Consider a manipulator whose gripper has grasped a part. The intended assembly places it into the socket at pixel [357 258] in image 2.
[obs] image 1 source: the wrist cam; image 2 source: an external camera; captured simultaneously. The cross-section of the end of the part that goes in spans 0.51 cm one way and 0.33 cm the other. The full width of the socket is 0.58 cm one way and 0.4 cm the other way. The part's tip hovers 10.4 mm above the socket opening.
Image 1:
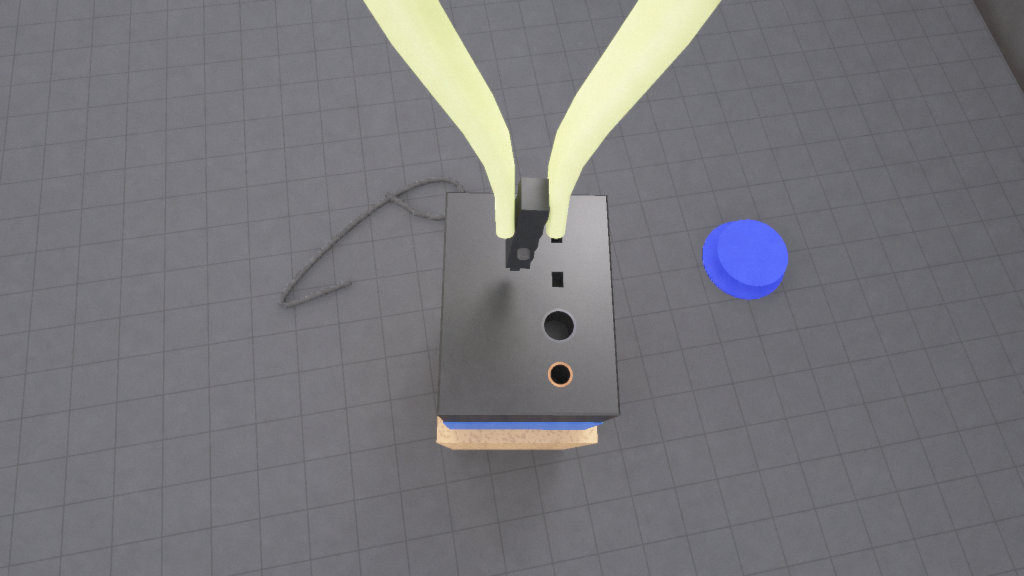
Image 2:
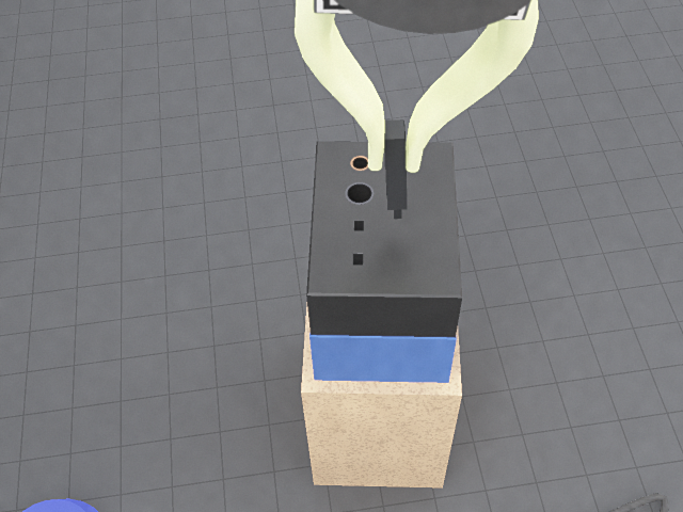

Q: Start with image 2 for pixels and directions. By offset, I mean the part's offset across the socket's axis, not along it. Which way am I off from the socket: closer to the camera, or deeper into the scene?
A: Deeper into the scene.

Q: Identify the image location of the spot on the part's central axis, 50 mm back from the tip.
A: (394, 134)

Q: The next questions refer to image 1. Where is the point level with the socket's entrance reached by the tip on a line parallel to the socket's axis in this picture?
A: (513, 274)

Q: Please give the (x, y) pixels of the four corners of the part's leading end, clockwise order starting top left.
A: (509, 257), (519, 258), (519, 271), (509, 271)

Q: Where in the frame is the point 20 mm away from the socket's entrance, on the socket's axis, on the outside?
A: (563, 212)

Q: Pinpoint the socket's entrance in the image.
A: (556, 235)

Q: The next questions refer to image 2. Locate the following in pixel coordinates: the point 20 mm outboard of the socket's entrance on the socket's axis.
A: (357, 230)

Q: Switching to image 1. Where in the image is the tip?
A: (514, 264)

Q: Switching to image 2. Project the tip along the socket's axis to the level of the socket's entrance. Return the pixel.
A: (397, 228)

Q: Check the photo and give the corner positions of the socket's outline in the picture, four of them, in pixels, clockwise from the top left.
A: (353, 253), (362, 253), (362, 264), (352, 264)

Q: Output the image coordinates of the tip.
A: (397, 214)

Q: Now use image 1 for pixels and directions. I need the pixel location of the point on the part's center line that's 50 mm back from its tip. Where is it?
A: (534, 198)

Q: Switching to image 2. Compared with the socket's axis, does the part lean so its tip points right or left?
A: Right

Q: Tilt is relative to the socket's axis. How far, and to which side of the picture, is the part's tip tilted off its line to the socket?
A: 3.3° to the right

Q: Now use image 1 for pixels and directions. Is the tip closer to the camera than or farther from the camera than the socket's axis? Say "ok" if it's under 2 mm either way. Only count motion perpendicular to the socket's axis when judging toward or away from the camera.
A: Closer

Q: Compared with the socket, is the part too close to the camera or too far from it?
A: Too close

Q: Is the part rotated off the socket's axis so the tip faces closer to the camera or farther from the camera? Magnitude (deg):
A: Closer, 1.4°
